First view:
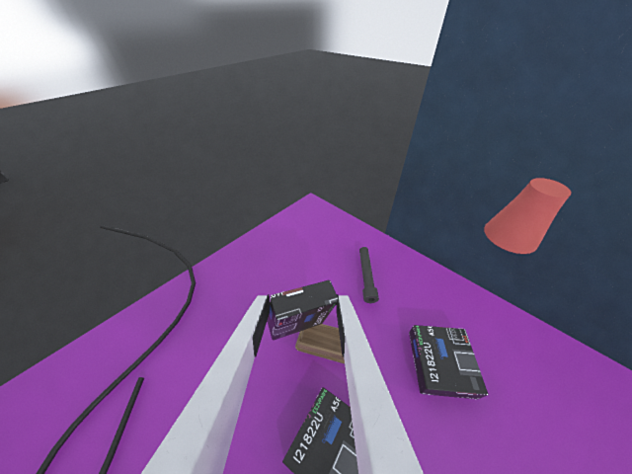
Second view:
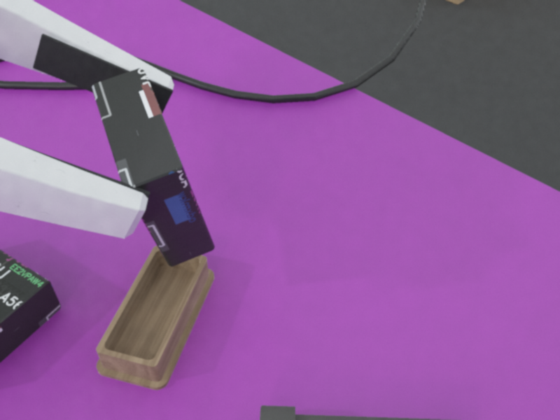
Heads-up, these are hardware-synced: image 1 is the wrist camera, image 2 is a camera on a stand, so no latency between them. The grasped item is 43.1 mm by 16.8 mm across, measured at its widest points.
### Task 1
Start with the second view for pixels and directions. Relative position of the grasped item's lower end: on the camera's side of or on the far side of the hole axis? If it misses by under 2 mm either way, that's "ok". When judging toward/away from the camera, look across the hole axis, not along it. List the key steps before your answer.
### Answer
The second view: bottom at (175, 210), hole at (155, 300)
The first view: bottom at (295, 321), hole at (327, 337)
Let g be the gap along the axis, d the offset away from the second view's camera, and s the offset to the right in the second view
s ≈ 12.8 mm
In the second view it looks 29.3 mm out along the axis: 0.6 g + 0.8 d - 0.04 s = 29.3
In the first view it looks -26.0 mm across the axis (right is positive): -0.93 d - 0.36 s = -26.0
Solving: g = 19.0 mm, d = 23.0 mm
Answer: far side

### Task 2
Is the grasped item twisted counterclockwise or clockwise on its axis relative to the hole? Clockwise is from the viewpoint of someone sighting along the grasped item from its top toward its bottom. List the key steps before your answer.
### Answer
Across its bottom, its midline runs from (153, 218) to (195, 202)
Matched to the hole, that would run from (154, 206) to (195, 213)
So it's rolled about 37° counterclockwise
Answer: counterclockwise

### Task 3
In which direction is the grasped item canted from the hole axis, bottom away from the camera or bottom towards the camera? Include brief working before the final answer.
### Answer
Bottom at (175, 210)
30 mm back along its center line: (151, 159)
If it were straight, that would be at (163, 143)
The difference has a component of 11.0 px towards the camera
At about 2.0 px/mm, that's 11.0 / 2.0 = 5.5 mm
Its top leans asin(5.5 / 30) = 11° that way, so its bottom points away from the camera
Answer: away

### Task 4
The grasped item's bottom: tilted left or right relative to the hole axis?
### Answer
right

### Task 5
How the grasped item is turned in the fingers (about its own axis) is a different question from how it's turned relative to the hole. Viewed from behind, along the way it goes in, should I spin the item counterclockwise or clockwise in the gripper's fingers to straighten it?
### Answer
clockwise

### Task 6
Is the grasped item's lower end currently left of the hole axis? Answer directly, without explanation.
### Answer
no

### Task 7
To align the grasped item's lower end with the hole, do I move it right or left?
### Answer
left
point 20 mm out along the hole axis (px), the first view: (327, 328)
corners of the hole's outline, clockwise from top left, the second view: (157, 249), (201, 259), (152, 361), (102, 348)
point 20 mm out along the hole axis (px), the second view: (146, 264)
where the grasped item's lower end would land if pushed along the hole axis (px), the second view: (180, 245)
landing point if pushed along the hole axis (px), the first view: (297, 331)
